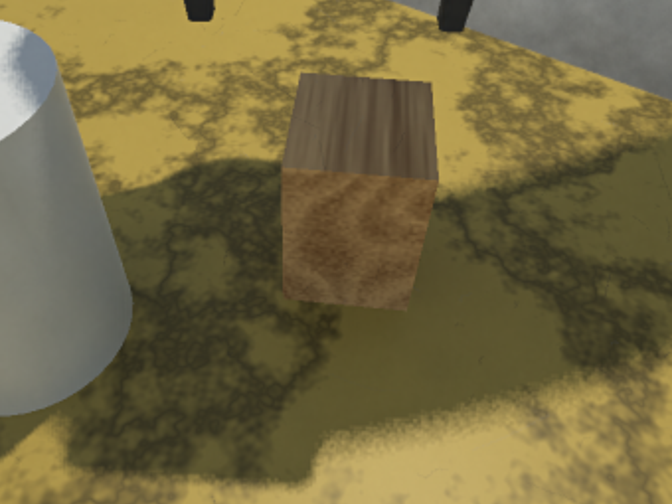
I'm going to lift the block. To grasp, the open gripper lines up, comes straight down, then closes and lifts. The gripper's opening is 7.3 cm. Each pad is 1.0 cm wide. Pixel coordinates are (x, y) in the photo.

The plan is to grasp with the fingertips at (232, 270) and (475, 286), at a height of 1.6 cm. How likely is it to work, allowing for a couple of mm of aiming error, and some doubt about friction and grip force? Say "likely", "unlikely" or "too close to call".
too close to call
